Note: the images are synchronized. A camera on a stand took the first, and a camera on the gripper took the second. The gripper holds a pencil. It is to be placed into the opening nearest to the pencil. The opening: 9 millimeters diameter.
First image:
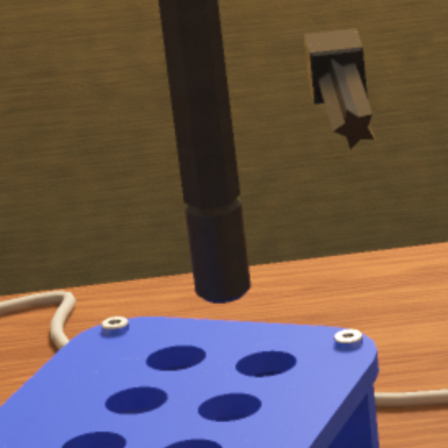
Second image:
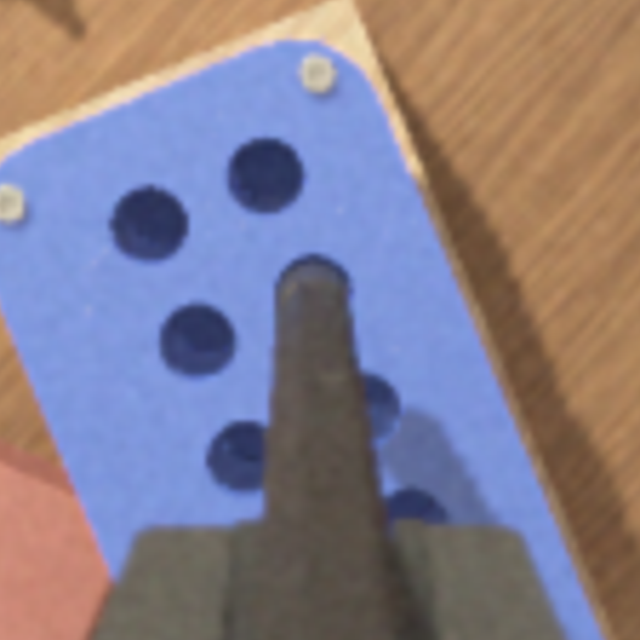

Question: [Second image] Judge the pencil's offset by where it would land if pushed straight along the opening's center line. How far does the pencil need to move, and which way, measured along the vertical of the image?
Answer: 1 mm toward the bottom
